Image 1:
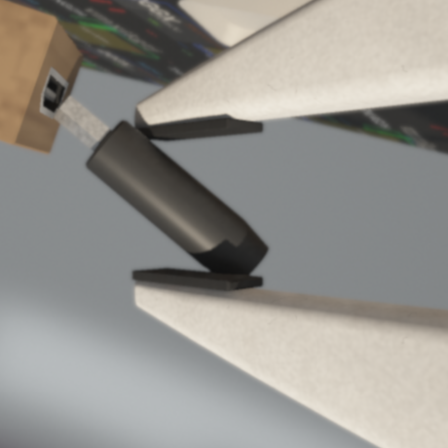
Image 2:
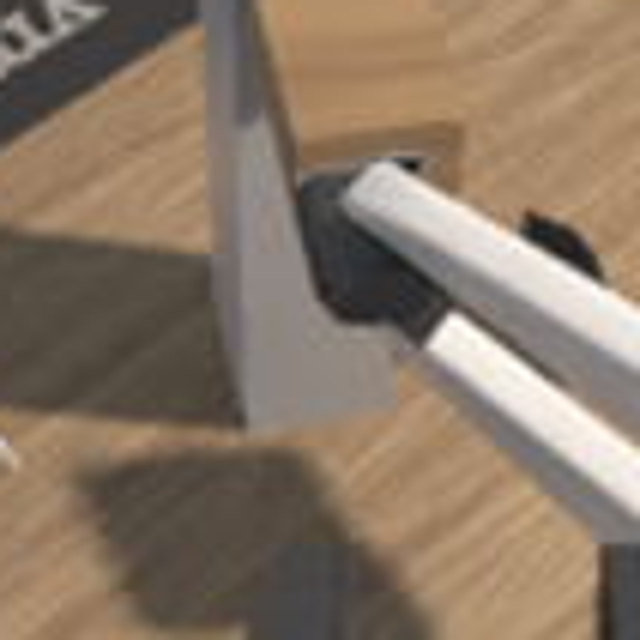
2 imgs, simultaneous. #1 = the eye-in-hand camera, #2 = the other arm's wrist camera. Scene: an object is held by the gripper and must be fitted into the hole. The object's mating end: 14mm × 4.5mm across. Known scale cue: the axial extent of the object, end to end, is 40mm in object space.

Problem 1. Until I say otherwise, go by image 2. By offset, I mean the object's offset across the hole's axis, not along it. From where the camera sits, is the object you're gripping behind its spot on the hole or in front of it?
In front
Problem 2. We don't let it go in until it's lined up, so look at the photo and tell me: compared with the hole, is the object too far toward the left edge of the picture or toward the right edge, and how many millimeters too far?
Toward the left edge, 7 mm
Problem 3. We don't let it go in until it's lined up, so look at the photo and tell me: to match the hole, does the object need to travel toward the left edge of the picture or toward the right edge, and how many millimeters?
Toward the right edge, 7 mm
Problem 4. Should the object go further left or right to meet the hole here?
right
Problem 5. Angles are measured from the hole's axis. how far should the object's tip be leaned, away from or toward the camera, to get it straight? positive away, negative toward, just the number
-21°
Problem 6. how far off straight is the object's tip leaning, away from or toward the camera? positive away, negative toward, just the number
+21°
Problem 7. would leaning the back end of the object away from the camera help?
yes
